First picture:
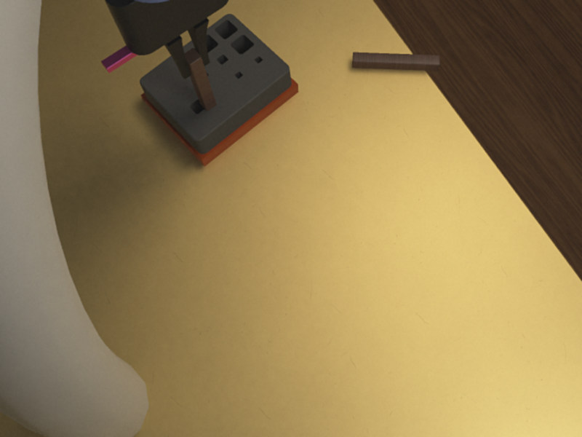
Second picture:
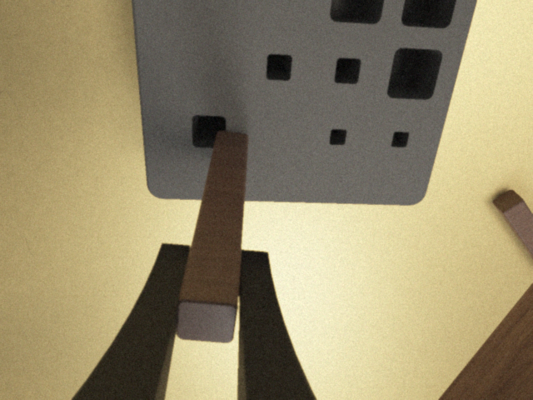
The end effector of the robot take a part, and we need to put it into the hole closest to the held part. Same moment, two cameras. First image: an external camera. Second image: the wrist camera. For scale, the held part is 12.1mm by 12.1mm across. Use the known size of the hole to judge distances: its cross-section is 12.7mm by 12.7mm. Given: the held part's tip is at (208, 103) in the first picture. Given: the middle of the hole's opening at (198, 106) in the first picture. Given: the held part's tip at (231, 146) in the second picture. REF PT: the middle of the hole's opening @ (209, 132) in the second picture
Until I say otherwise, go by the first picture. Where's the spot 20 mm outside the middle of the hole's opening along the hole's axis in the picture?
(193, 94)
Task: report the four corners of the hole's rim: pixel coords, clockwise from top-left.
(188, 106), (199, 98), (207, 106), (197, 114)
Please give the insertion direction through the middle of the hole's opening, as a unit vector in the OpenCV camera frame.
[0.08, 0.39, 0.92]
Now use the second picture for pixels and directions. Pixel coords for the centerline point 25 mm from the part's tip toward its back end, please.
(227, 178)
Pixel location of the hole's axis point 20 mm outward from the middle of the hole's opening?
(204, 150)
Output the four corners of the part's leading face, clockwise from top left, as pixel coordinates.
(218, 130), (248, 134), (244, 161), (215, 157)
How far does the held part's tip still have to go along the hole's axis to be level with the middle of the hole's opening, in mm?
1 mm
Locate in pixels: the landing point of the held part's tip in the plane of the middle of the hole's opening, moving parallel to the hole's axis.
(231, 145)
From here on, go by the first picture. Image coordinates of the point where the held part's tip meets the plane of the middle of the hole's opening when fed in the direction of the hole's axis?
(208, 104)
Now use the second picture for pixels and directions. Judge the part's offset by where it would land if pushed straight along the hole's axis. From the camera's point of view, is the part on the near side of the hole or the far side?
The far side.
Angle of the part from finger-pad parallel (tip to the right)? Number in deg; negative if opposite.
2
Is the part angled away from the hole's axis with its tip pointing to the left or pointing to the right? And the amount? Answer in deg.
2 degrees right
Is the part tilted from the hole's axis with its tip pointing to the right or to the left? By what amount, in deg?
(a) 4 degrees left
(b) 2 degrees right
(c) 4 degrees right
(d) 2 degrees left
b
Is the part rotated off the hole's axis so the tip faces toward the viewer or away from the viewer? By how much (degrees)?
5 degrees toward
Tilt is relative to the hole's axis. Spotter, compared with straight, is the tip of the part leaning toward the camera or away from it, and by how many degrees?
Toward the camera, 5°
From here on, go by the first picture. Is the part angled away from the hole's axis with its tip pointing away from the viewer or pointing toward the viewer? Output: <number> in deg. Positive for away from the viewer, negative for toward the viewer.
6
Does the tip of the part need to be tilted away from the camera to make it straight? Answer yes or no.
no
